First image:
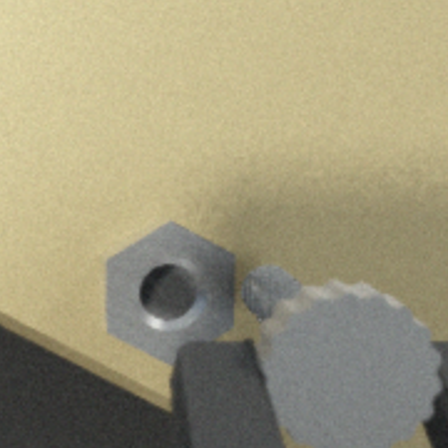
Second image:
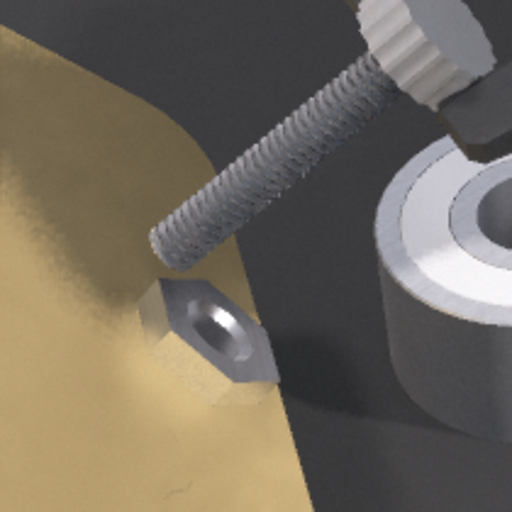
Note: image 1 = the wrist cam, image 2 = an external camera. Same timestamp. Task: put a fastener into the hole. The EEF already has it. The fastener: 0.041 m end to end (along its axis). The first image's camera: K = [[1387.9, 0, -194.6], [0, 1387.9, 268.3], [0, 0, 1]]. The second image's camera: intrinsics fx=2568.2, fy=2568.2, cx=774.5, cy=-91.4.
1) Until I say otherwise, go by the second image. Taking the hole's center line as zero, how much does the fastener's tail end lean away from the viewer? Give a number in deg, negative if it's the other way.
-4
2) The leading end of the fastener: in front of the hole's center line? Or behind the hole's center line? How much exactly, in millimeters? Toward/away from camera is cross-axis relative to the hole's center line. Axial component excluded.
Behind, 5 mm
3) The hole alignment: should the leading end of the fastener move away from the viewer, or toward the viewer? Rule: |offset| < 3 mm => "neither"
Toward
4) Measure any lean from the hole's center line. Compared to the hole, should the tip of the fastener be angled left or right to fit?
Right.
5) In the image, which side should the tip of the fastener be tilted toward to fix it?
Right
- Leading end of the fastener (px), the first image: [267, 290]
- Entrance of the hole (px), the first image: [170, 293]
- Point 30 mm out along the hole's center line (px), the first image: [255, 354]
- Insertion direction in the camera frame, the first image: [0.00, -0.17, 0.99]
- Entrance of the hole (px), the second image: [219, 329]
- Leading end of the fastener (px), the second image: [169, 250]
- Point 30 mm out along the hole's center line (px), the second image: [405, 128]
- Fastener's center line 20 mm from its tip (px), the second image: [303, 140]
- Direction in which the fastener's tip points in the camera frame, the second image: [-0.76, 0.61, 0.24]
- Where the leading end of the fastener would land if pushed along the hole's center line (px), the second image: [164, 254]
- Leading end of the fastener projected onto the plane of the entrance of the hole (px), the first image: [265, 289]
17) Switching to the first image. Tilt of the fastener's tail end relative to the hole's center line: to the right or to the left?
Left
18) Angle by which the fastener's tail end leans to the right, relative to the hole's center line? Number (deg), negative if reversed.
-9
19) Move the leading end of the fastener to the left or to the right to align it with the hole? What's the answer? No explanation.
Left
